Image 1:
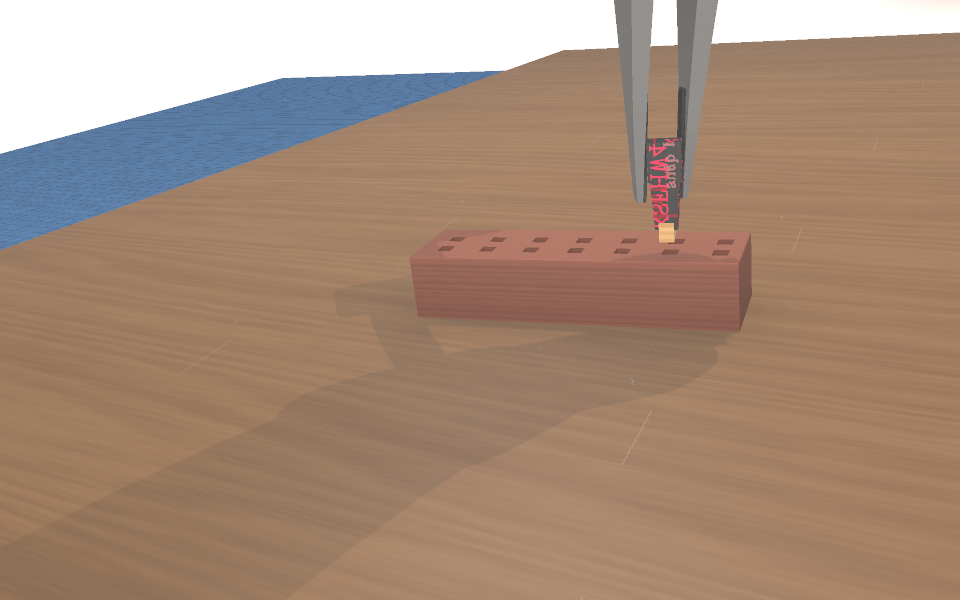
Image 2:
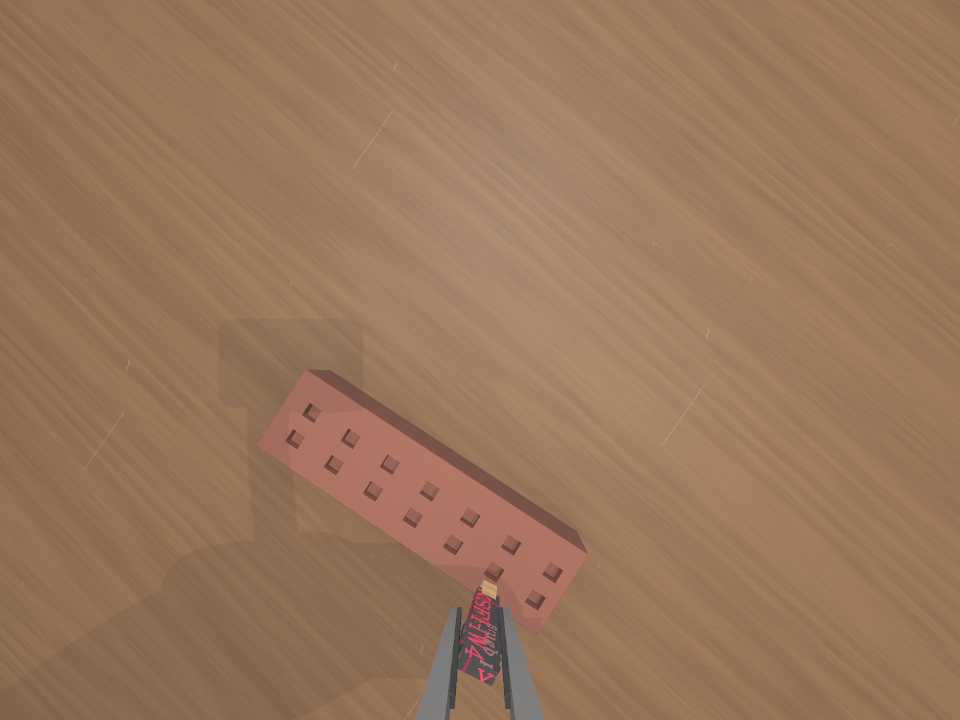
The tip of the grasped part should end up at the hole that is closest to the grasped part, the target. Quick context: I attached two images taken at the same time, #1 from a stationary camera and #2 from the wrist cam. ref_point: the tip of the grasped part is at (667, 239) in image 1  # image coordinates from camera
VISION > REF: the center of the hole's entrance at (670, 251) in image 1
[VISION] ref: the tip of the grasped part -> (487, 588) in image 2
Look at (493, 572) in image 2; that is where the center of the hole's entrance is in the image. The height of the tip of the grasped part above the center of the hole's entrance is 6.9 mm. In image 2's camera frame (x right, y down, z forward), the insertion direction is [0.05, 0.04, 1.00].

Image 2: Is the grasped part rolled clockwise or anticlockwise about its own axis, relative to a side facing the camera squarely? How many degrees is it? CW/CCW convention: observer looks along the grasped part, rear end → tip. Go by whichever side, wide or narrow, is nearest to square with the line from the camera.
18° clockwise
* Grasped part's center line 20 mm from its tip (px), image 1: (665, 192)
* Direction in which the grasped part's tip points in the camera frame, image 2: [0.09, -0.10, 0.99]

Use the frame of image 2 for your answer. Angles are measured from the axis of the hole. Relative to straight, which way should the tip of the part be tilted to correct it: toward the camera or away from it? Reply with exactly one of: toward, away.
away

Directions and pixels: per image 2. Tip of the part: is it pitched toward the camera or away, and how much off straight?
Toward, 8°

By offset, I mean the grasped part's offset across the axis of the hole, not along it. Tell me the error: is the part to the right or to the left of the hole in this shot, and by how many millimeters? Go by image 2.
To the left, 2 millimeters
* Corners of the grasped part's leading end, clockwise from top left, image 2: (483, 579), (497, 586), (490, 598), (477, 591)
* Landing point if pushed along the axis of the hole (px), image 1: (668, 255)

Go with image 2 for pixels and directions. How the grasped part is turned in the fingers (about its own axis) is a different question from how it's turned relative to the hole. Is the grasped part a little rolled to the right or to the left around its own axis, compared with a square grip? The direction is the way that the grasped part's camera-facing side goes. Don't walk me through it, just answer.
Right
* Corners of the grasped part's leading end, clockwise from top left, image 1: (660, 236), (675, 235), (674, 242), (659, 242)
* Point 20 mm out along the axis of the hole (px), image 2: (492, 595)
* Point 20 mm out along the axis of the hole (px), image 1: (668, 204)

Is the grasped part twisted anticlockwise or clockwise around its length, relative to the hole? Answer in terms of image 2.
Anticlockwise

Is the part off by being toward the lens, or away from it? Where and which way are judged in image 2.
Away from the lens, 4 mm.

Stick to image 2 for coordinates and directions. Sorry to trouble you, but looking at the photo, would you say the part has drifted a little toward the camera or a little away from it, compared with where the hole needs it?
away

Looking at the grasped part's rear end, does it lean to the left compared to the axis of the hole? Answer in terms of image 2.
Yes
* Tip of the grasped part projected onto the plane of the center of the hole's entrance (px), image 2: (487, 581)
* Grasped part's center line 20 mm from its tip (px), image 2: (482, 623)
